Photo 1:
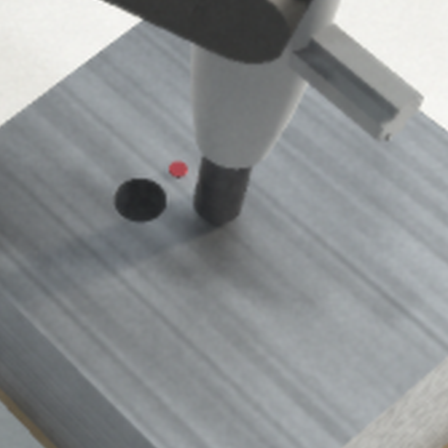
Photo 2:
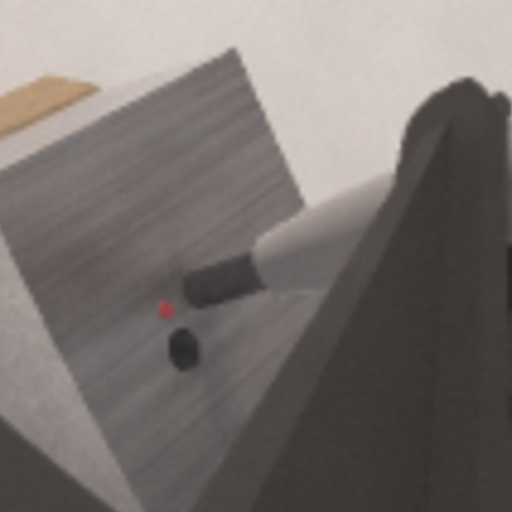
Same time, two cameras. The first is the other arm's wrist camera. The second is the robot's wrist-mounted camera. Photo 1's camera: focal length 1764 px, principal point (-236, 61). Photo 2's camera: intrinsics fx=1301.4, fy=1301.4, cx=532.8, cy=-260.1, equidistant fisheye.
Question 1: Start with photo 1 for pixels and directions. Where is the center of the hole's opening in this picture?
(140, 200)
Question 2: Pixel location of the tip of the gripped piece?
(217, 204)
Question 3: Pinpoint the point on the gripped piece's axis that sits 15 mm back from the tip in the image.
(235, 128)
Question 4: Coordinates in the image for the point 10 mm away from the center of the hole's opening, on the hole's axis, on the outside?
(139, 151)
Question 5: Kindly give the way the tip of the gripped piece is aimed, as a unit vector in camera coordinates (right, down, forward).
[0.08, 0.58, 0.81]
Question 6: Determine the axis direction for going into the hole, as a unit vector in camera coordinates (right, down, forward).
[0.18, 0.58, 0.80]
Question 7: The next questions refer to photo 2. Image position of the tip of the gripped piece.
(196, 290)
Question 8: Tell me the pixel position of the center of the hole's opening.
(184, 350)
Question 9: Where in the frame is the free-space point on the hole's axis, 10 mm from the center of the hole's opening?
(244, 341)
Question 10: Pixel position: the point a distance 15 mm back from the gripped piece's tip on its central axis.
(285, 261)
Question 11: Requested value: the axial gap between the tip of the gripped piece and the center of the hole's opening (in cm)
0.05 cm
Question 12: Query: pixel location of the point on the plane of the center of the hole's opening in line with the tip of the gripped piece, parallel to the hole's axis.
(193, 290)
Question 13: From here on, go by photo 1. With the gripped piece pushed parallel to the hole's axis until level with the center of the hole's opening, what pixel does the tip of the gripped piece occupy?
(216, 206)
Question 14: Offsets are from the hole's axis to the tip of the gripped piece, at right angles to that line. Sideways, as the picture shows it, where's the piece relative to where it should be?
Too far right
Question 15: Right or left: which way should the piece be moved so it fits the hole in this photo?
left
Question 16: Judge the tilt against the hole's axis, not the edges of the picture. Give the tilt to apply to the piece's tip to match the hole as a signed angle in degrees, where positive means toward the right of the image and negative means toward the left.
+5°
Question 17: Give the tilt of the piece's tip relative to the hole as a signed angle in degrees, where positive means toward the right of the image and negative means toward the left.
-5°
